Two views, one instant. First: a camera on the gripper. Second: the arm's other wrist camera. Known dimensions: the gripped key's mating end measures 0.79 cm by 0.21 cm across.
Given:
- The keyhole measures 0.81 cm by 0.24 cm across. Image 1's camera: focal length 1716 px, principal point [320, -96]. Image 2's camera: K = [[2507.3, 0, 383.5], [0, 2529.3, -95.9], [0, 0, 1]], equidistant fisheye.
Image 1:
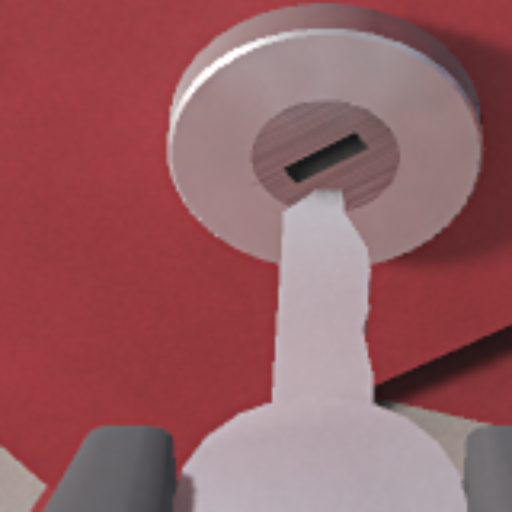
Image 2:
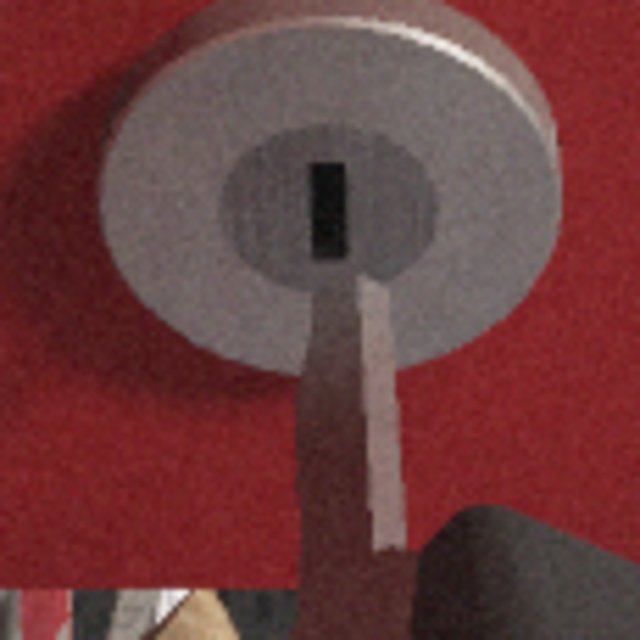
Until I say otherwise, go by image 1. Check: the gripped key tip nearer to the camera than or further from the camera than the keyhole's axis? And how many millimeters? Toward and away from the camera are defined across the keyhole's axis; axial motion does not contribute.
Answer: 0.9 mm nearer
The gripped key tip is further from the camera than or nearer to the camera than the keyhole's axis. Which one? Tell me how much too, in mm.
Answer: 0.9 mm nearer
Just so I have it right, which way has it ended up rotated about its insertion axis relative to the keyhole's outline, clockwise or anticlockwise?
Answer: Clockwise
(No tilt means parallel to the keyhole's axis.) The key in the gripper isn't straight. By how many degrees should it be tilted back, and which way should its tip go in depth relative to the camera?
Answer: 2°, tip toward the camera
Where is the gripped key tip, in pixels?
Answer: [329, 199]
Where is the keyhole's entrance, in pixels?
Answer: [325, 158]
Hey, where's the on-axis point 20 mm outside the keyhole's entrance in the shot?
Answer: [325, 316]
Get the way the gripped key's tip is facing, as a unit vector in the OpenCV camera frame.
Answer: [0.02, -0.52, 0.86]
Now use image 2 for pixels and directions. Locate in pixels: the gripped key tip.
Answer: [336, 290]
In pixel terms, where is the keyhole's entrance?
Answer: [328, 211]
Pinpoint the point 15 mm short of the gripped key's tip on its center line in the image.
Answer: [344, 467]
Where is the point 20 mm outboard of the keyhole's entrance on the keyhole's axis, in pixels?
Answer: [325, 438]
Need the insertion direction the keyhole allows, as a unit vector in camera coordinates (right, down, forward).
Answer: [-0.01, -0.55, 0.84]
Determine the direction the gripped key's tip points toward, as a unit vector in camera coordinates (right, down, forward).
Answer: [-0.05, -0.55, 0.84]
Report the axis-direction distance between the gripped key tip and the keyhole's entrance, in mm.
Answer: 6.6
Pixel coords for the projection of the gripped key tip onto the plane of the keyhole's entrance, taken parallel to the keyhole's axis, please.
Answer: [337, 220]
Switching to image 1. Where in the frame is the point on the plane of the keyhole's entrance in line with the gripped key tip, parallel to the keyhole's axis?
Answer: [329, 151]
